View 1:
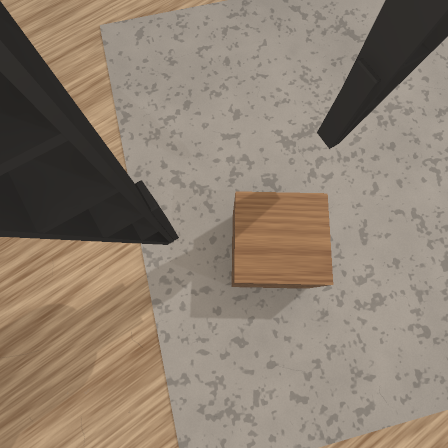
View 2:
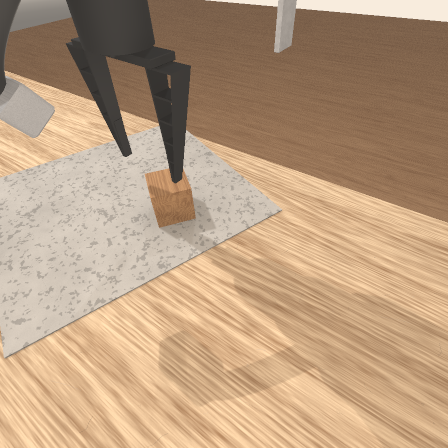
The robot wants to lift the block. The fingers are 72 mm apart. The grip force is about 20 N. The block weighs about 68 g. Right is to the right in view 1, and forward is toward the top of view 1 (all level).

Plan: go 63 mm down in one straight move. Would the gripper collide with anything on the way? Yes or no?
No
